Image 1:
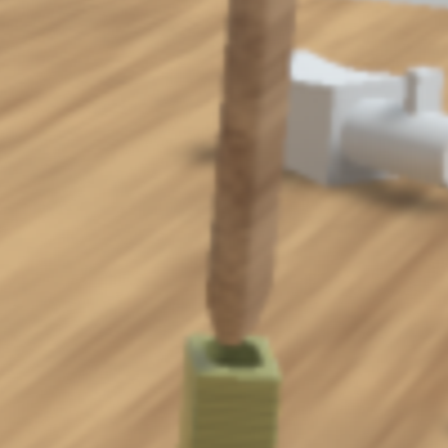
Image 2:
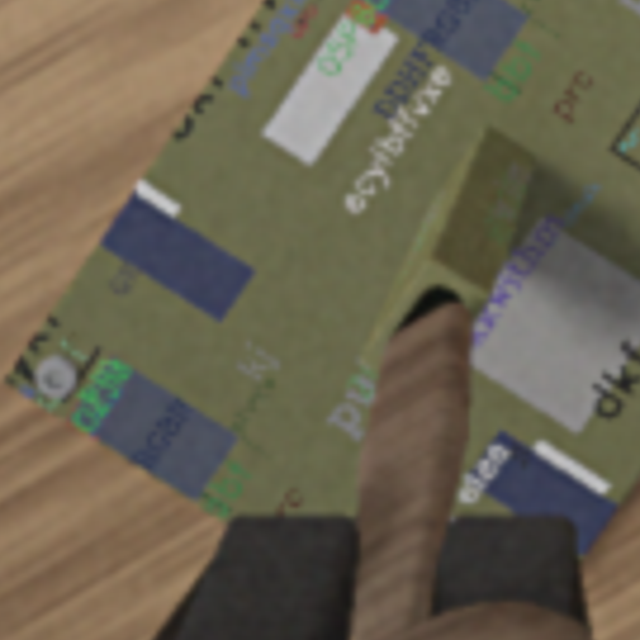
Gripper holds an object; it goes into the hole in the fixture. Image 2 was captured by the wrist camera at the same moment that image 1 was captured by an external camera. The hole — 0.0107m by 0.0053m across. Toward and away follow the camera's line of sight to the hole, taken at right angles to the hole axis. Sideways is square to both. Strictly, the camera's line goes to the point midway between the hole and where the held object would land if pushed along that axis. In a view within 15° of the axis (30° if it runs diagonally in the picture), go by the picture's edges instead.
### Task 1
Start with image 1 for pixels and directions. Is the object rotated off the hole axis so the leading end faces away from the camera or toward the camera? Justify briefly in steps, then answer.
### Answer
If it were straight, the object would be seen about 75° from end-on
It's seen about 63° from end-on
Its rear end leans 75 - 63 = 12° toward the camera, so its leading end points away from the camera
=> away
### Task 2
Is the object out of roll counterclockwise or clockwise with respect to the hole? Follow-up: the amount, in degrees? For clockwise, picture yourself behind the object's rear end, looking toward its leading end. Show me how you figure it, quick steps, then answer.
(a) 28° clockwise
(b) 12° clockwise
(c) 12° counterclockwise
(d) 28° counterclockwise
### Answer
Across its leading end, its midline runs from (224, 328) to (248, 335)
Matched to the hole, that would run from (223, 331) to (249, 332)
So it's rolled about 28° clockwise
=> a
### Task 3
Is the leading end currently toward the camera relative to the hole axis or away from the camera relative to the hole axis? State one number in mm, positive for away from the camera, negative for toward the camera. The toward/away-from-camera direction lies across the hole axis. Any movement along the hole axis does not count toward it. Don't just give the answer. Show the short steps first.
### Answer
Image 1: leading end at (236, 332), hole at (233, 353)
Image 2: leading end at (430, 327), hole at (424, 330)
Let g be the gap along the axis, d the offset away from image 1's camera, and s the offset to the right in image 1
s ≈ 0.2 mm
In image 1 it looks 2.0 mm out along the axis: 0.96 g + 0.27 d = 2.0
In image 2 it looks -0.5 mm out along the axis: 0.43 g + 0.85 d - 0.3 s = -0.5
Solving: g = 2.6 mm, d = -1.8 mm
=> -1.8
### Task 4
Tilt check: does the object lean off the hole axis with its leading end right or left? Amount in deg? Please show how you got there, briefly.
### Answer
Leading end at (236, 332)
20 mm back along its center line: (252, 136)
If it were straight, that would be at (251, 121)
The difference has a component of 1.6 px right
At about 10.99 px/mm, that's 1.6 / 10.99 = 0.1 mm
Its rear end leans asin(0.1 / 20) = 0° that way
=> 0°
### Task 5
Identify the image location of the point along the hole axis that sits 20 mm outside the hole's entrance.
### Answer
(248, 145)
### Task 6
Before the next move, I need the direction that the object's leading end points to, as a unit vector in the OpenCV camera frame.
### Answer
[-0.08, 0.90, 0.43]
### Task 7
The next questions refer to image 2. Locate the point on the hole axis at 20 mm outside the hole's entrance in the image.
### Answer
(387, 425)
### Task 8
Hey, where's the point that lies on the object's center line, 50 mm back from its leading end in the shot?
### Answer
(406, 506)
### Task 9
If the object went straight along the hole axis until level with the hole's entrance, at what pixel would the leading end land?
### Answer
(434, 317)
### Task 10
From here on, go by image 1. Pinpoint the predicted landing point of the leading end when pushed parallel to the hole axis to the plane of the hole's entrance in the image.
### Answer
(234, 358)
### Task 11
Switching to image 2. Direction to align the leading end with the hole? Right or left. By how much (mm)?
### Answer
left, 0.4 mm
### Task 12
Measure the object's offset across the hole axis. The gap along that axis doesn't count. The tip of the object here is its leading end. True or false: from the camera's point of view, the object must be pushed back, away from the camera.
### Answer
True
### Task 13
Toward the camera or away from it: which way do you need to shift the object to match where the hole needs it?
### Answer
Away
